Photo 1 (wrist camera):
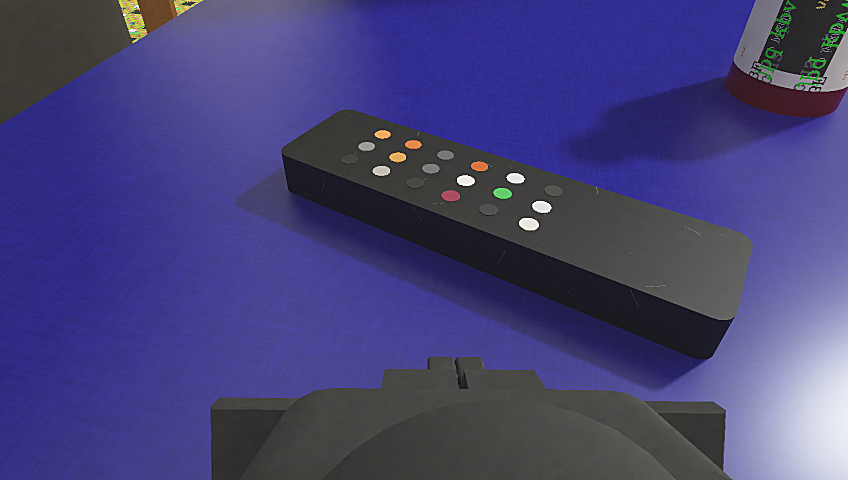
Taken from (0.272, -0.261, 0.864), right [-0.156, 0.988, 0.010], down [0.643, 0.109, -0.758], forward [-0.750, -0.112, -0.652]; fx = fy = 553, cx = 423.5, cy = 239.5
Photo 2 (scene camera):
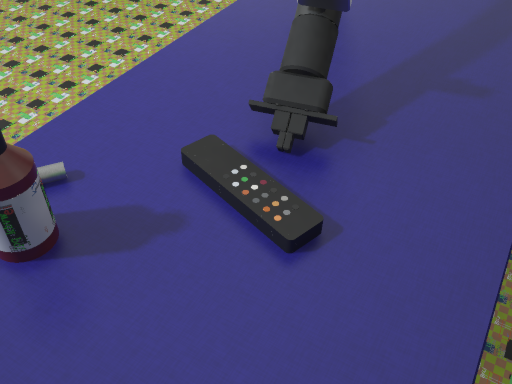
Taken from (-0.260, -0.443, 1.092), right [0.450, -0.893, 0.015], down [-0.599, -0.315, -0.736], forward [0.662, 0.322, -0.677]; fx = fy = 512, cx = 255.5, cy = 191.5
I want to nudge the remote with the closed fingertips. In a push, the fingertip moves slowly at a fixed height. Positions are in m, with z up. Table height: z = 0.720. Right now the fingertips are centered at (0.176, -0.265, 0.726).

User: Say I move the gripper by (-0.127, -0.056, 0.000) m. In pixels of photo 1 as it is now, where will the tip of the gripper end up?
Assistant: (368, 144)

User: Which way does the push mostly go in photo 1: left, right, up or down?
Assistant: up

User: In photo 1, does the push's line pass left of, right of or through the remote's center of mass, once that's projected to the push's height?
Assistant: Left of it

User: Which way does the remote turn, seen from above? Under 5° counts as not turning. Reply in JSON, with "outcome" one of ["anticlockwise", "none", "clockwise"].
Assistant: {"outcome": "clockwise"}

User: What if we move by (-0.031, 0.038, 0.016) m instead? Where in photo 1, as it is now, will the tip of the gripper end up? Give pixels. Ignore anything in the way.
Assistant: (588, 287)

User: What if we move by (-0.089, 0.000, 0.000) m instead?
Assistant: (478, 203)

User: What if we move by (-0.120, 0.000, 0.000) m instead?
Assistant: (484, 163)

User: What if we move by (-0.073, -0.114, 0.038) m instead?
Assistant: (175, 115)

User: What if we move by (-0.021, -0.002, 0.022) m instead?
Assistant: (457, 278)
